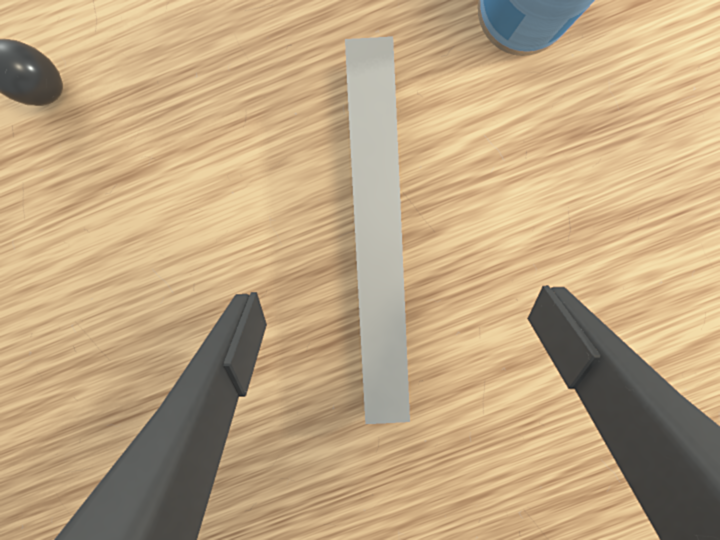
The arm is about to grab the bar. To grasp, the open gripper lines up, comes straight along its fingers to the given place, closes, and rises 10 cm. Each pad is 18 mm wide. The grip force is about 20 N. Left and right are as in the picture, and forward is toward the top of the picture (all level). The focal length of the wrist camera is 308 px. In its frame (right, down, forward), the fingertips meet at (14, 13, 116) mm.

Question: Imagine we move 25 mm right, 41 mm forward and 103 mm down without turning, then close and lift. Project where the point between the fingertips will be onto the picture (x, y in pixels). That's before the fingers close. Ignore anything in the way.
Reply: (415, 220)

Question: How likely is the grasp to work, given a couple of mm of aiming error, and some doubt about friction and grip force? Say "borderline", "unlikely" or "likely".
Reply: likely

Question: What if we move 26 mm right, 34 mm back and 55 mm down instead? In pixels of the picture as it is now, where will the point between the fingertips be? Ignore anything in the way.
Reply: (431, 347)

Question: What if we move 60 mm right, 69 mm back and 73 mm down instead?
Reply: (478, 393)

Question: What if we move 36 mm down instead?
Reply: (389, 292)

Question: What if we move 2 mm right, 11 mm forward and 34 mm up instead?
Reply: (421, 286)
